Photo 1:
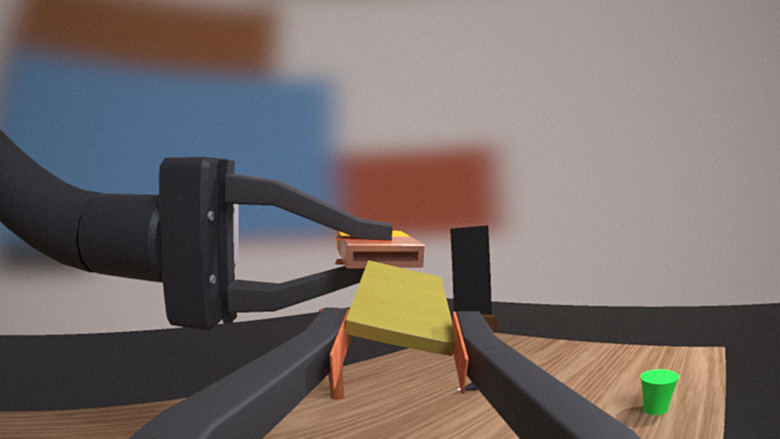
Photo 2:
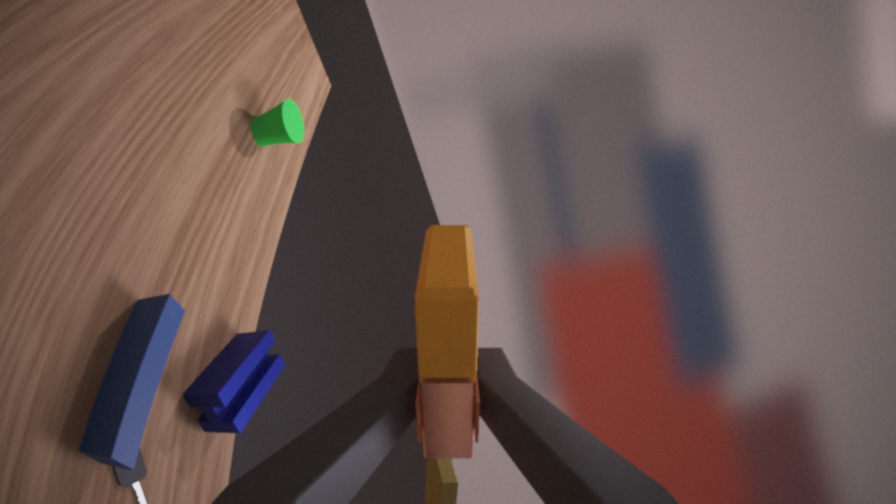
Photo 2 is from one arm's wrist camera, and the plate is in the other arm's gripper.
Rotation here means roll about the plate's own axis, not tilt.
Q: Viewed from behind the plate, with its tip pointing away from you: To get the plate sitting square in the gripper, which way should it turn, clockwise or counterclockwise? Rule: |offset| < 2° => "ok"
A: Counterclockwise
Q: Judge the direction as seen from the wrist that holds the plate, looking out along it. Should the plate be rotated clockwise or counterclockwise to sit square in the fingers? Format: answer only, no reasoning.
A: Counterclockwise
